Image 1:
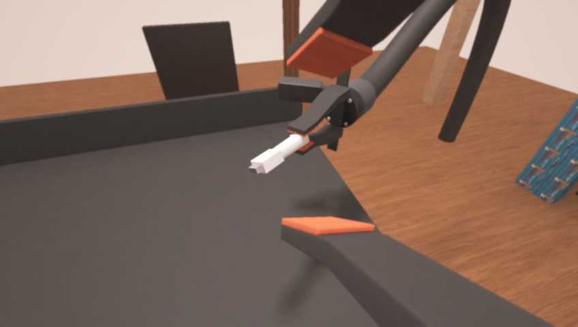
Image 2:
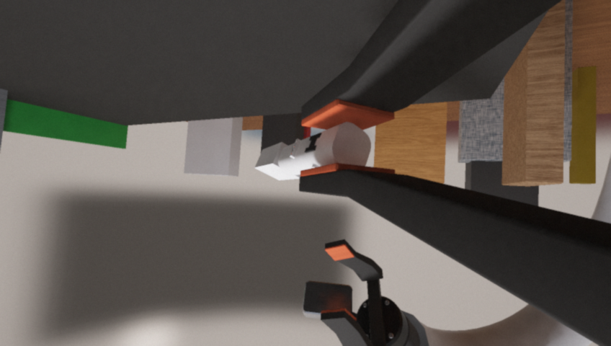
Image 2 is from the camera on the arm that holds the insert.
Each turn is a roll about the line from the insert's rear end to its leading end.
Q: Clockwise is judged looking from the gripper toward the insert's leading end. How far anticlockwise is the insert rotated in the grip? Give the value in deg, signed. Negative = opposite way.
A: -21
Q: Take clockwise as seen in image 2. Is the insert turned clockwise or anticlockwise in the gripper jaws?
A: Clockwise
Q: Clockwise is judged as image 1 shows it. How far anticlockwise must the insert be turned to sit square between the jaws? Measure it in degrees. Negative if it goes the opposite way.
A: -21
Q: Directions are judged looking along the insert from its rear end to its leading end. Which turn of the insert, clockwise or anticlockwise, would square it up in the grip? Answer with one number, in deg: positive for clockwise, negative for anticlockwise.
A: -21
